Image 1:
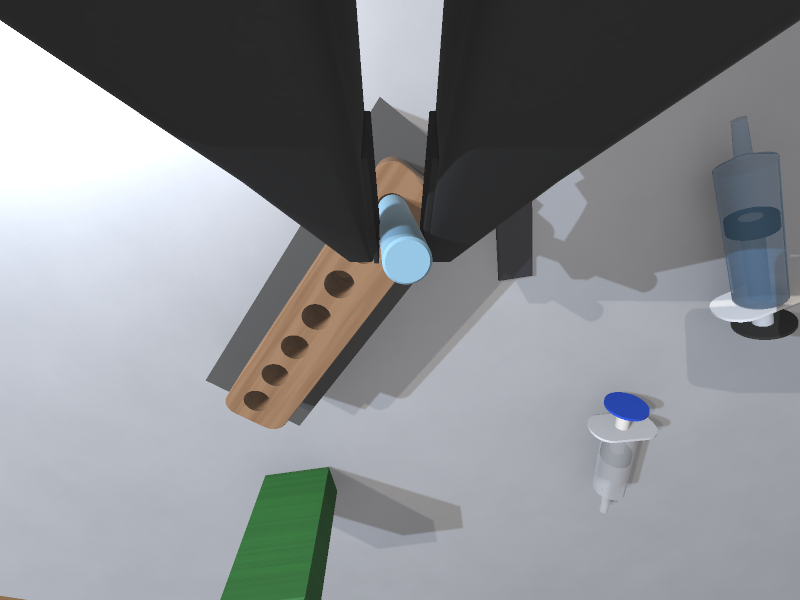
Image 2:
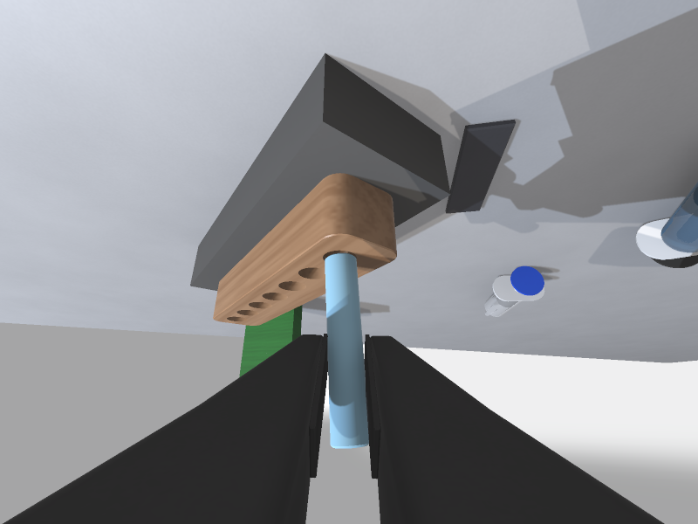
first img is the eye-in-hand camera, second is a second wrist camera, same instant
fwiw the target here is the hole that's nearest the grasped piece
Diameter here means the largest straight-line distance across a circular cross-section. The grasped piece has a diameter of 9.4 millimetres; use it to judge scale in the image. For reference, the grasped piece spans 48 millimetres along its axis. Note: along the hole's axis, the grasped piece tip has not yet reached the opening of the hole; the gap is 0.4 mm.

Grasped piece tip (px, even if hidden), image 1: (392, 210)
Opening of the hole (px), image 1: (391, 210)
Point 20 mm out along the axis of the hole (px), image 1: (392, 225)
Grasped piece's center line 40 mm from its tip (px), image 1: (403, 248)
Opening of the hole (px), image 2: (339, 257)
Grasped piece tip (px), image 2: (340, 258)
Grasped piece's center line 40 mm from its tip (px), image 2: (348, 406)
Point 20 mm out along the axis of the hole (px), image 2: (339, 324)
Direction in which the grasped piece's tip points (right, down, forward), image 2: [-0.06, -0.91, 0.41]
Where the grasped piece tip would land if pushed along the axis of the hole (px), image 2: (340, 257)
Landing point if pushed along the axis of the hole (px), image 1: (392, 209)
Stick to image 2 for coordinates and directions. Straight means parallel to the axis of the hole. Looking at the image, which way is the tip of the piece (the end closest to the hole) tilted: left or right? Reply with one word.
left
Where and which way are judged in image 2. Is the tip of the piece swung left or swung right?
It's swung left.
